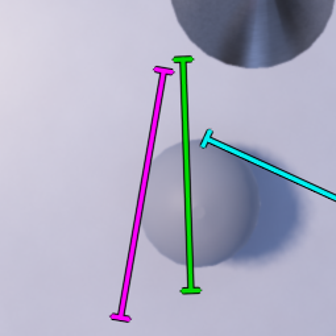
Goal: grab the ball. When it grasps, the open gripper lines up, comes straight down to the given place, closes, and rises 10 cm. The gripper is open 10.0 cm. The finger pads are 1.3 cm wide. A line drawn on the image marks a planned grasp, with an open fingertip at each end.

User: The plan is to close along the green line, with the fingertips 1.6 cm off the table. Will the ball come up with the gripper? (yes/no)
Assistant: yes
